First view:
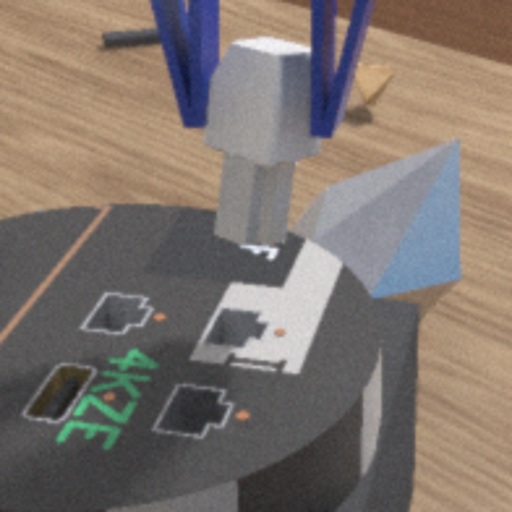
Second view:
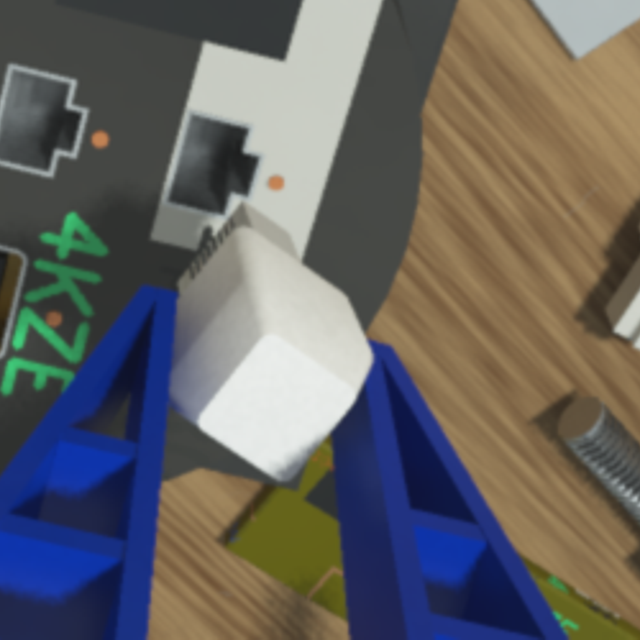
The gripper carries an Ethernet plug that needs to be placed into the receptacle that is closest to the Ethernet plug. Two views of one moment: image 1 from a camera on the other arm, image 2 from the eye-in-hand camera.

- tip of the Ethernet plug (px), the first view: (250, 234)
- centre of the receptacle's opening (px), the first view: (232, 327)
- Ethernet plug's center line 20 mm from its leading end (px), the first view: (264, 121)
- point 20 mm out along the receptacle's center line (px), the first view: (229, 225)
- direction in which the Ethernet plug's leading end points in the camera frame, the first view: [-0.11, 0.96, 0.25]
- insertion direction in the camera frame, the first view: [0.04, 0.93, 0.37]
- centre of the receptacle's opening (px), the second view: (208, 165)
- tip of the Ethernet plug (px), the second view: (233, 256)
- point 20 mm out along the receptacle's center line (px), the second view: (200, 249)
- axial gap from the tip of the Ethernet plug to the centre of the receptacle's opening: 18.9 mm
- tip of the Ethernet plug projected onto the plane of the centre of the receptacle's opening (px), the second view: (237, 176)
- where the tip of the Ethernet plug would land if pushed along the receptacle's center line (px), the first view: (253, 331)
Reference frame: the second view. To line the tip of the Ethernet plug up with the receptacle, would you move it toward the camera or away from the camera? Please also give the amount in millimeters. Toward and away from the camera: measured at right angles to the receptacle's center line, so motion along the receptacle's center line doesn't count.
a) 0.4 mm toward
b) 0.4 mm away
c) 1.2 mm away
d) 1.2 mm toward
d
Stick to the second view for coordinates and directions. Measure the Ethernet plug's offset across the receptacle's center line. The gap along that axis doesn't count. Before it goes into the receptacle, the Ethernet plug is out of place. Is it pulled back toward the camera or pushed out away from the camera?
Pushed out
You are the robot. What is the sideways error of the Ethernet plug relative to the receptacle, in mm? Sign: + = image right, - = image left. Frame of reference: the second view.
+3.7 mm
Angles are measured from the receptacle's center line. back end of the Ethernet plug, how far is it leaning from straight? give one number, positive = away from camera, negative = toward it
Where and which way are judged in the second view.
-7.7°
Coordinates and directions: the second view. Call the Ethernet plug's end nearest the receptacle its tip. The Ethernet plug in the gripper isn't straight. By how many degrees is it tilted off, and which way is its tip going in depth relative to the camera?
7.7°, tip away from the camera
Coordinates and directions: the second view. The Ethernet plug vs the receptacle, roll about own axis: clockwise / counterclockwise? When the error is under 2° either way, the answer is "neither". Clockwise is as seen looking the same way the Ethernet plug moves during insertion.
clockwise
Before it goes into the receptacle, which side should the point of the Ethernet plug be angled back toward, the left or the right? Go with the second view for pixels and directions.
It should be angled back toward the right.
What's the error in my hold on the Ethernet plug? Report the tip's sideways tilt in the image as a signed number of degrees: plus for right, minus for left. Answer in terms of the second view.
-7.7°
